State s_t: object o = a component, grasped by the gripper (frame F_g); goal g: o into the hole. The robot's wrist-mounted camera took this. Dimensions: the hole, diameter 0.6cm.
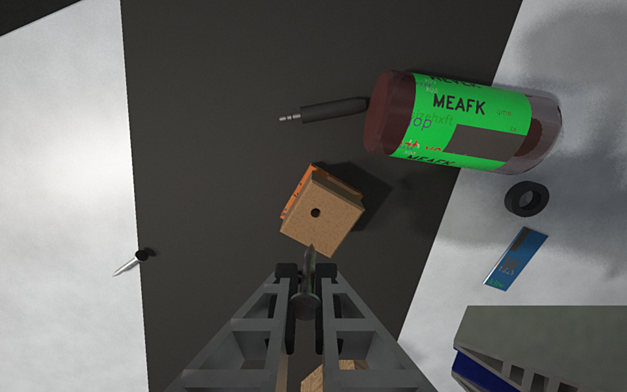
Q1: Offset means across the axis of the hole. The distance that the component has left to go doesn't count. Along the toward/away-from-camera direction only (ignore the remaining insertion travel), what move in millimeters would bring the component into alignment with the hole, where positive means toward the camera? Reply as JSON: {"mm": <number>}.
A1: {"mm": -1.5}

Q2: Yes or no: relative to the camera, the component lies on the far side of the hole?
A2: No

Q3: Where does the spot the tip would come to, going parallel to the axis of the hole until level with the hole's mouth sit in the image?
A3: [312, 210]

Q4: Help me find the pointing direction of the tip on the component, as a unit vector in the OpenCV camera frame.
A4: [0.05, -0.35, 0.94]

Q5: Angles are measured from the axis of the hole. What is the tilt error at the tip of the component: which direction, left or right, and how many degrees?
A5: Right, 2.0°

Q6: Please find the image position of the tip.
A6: [311, 244]

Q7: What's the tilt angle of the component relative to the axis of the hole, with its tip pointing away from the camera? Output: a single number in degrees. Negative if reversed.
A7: -2.2

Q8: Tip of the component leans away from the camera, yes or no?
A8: No

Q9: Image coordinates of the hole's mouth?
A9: [315, 212]

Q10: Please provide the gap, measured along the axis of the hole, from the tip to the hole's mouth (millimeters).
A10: 38.3 mm

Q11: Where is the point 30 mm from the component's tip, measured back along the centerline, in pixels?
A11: [306, 297]

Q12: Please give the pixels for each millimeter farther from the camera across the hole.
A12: 1.6

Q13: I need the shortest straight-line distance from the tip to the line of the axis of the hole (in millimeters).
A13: 2.3 mm
